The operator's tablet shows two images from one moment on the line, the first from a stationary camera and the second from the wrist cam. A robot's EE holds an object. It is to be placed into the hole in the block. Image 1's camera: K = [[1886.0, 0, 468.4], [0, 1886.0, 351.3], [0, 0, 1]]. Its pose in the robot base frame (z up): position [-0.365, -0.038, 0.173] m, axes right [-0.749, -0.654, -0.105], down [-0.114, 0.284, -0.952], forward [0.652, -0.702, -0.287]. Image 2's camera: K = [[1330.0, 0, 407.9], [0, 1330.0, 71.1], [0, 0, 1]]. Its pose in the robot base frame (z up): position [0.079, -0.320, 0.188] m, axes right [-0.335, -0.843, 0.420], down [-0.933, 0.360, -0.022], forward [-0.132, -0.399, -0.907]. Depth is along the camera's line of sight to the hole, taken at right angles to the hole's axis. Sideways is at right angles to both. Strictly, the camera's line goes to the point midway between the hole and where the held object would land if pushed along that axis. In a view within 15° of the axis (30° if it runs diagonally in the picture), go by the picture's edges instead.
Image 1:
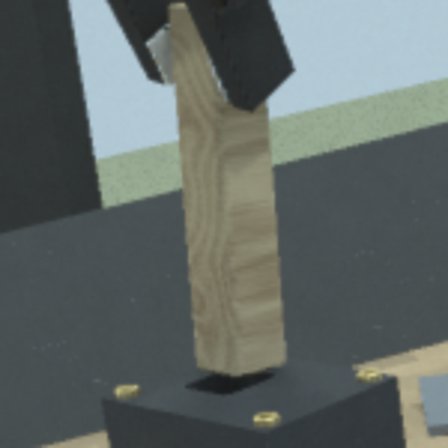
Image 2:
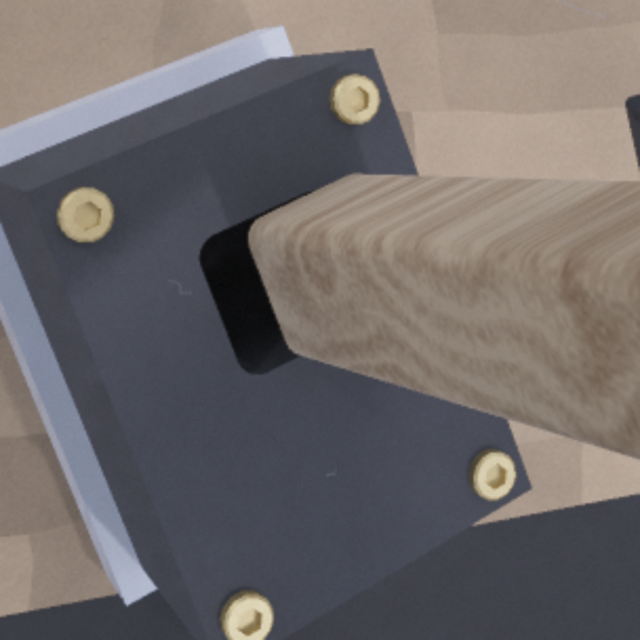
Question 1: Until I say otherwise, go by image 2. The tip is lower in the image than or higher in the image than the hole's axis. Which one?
Higher

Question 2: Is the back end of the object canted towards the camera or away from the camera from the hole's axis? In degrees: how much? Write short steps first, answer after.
If it were straight, the object would be seen about 22° from end-on
It's seen about 26° from end-on
Its back end leans 26 - 22 = 4° away from the camera, so its tip points towards the camera
Final answer: 4° away

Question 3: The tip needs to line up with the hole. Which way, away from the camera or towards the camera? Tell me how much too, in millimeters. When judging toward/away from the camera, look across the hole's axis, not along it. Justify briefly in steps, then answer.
Image 2: tip at (327, 262), hole at (286, 282)
Image 1: tip at (241, 367), hole at (229, 381)
Let g be the gap along the axis, d the offset away from image 2's camera, and s the offset downward in image 2
s ≈ -4.1 mm
In image 2 it looks 4.3 mm out along the axis: 0.36 g + 0.93 d + 0.03 s = 4.3
In image 1 it looks 3.5 mm out along the axis: 0.96 g - 0.01 d - 0.29 s = 3.5
Solving: g = 2.4 mm, d = 3.8 mm
Final answer: 3.8 mm towards

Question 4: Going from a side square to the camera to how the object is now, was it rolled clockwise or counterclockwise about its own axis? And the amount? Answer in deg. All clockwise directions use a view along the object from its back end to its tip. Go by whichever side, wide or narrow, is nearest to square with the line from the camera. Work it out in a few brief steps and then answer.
Across its tip, its midline runs from (304, 201) to (350, 323)
Square to the camera, that would run from (338, 197) to (316, 329)
So it's rolled about 33° counterclockwise
Final answer: 33° counterclockwise

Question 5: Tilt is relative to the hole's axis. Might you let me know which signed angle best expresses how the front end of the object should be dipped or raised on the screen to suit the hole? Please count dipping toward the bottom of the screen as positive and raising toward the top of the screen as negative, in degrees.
-3°

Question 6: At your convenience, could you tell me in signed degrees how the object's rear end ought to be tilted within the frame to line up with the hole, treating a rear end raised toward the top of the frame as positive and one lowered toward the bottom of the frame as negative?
-3°
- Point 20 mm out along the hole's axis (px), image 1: (219, 313)
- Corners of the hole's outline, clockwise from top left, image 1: (179, 387), (232, 366), (279, 375), (227, 396)
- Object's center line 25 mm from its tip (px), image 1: (235, 281)
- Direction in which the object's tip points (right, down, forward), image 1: [0.05, 0.97, 0.22]
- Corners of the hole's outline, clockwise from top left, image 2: (191, 244), (326, 183), (375, 317), (246, 383)
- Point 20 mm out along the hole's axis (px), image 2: (342, 302)
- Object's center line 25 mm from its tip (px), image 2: (421, 277)
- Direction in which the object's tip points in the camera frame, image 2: [-0.49, 0.05, 0.87]
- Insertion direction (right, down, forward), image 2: [-0.42, 0.02, 0.91]
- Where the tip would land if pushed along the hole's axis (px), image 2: (321, 261)
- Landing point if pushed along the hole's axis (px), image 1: (243, 375)
